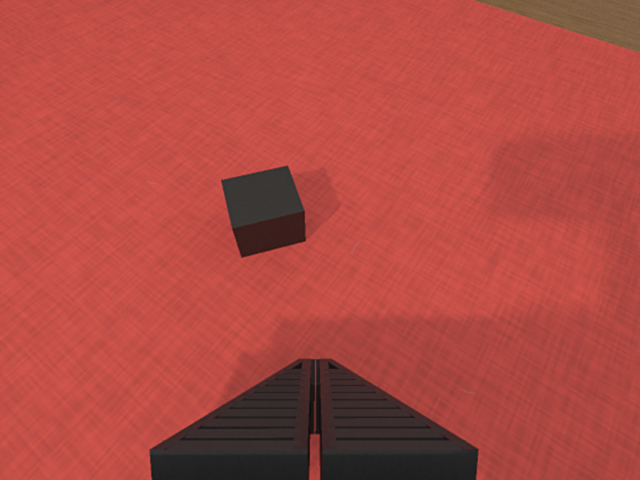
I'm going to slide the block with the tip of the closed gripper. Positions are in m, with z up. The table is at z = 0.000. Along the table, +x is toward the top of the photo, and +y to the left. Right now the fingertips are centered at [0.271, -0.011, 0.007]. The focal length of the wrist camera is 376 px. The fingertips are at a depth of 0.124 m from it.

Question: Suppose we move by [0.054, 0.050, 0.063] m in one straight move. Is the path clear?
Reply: Yes

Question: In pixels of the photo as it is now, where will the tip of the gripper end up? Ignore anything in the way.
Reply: [128, 115]
